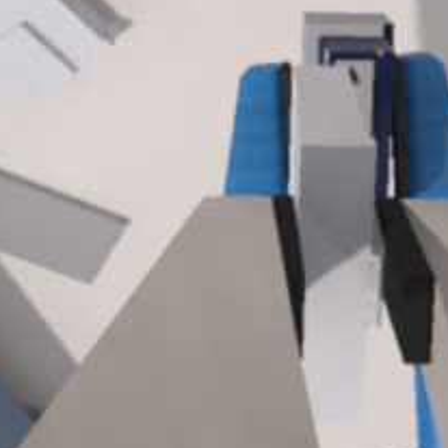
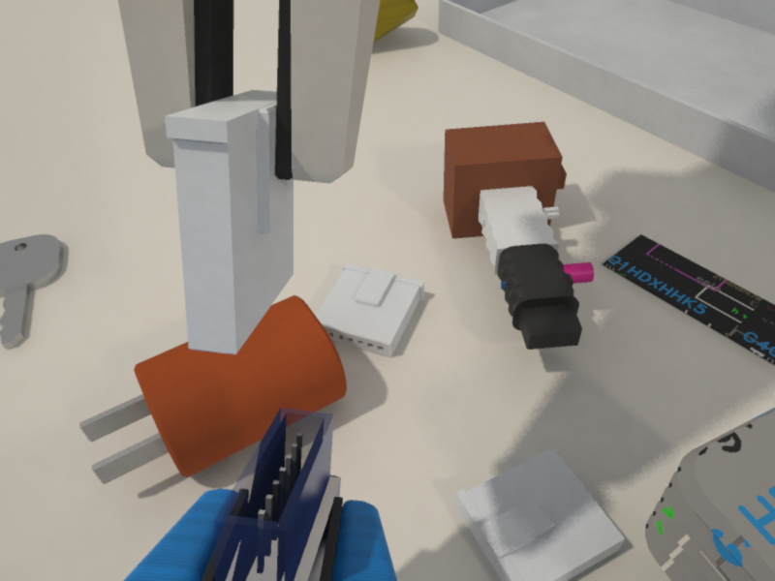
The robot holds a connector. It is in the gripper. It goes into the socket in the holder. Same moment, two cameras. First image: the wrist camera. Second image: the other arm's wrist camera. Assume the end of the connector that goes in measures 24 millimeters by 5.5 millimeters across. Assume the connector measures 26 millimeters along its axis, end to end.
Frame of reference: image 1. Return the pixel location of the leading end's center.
(315, 174)
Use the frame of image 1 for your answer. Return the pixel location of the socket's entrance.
(355, 158)
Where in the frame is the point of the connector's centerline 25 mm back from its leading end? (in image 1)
(332, 286)
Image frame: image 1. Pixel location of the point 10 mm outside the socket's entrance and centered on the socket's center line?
(364, 182)
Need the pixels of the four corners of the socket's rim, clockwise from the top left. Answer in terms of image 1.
(335, 60), (383, 61), (375, 254), (328, 252)
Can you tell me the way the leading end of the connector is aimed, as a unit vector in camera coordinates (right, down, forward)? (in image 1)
[0.06, -0.30, 0.95]
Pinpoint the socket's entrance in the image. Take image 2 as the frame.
(283, 459)
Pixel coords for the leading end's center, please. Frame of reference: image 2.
(248, 308)
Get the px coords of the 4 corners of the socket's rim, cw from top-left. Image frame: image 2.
(286, 412), (324, 417), (278, 522), (228, 514)
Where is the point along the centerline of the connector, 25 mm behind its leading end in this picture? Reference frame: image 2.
(241, 108)
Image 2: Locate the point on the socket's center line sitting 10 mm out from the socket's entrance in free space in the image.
(285, 391)
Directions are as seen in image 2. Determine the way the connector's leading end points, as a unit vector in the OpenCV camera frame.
[-0.06, 0.91, 0.40]
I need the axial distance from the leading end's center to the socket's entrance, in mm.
19.3 mm
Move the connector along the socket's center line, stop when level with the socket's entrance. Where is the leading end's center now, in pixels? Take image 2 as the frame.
(246, 439)
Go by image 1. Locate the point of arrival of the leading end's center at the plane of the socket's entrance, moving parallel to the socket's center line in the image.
(305, 130)
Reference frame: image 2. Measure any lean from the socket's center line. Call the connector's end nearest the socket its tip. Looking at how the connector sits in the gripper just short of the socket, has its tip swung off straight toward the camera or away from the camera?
Its tip has swung 5.6° away from the camera.
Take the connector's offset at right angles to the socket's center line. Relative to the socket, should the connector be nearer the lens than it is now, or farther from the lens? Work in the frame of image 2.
Nearer
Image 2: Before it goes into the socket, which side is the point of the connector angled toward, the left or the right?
It's angled toward the right.
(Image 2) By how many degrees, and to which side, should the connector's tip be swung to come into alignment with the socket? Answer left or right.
2.0 degrees, left
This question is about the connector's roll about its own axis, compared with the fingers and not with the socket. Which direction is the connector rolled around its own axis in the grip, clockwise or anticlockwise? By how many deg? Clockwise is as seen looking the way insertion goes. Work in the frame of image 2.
0.0 degrees
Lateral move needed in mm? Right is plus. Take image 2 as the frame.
4.9 mm
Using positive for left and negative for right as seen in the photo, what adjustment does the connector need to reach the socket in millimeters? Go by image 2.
-4.9 mm
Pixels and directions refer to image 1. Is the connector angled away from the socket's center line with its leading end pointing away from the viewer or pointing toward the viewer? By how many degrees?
toward, 5.5 degrees
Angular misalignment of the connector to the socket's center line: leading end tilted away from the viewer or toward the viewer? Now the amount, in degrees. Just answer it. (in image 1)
toward, 5.5 degrees
